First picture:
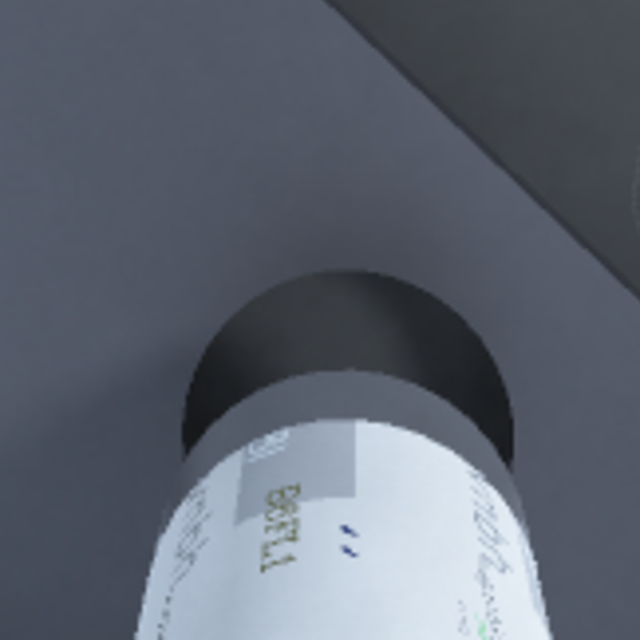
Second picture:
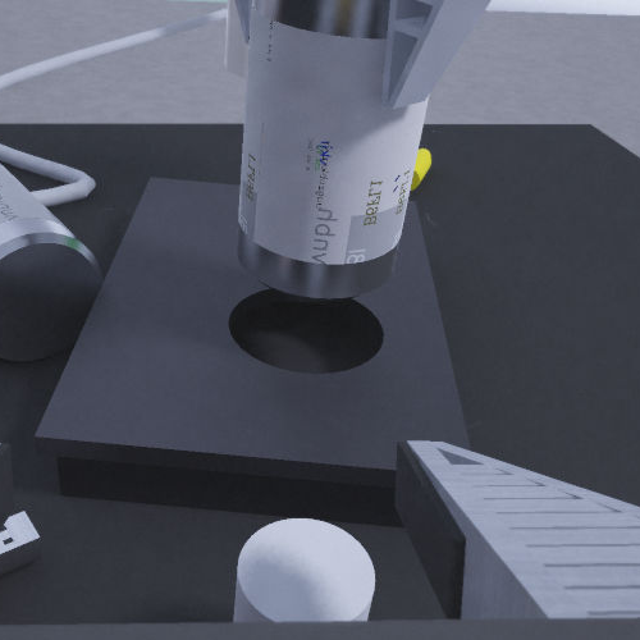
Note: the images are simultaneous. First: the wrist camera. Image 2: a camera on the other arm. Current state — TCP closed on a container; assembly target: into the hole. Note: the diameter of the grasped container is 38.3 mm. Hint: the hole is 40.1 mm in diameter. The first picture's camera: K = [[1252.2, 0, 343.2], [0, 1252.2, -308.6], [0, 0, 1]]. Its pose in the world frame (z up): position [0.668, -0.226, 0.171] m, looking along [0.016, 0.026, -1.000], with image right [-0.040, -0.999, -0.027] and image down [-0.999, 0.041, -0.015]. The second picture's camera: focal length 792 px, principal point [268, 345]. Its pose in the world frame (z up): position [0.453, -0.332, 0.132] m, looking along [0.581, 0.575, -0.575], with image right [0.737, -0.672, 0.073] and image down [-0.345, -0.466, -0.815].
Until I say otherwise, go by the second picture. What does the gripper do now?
It's lined up and straight, so guide it straight in.
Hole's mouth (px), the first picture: [347, 437]
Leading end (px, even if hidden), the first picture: [343, 541]
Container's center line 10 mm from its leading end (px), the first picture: [343, 611]
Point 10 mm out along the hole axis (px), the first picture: [345, 488]
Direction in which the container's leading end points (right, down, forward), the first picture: [0.00, 0.00, 1.00]
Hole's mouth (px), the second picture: [306, 326]
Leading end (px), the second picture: [314, 261]
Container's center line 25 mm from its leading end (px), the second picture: [326, 166]
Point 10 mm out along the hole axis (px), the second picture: [310, 293]
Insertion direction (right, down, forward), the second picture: [-0.07, 0.81, 0.58]
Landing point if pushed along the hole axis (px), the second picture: [306, 326]
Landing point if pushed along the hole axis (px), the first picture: [347, 436]
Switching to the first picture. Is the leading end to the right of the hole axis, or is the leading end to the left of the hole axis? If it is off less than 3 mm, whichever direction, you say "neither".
neither
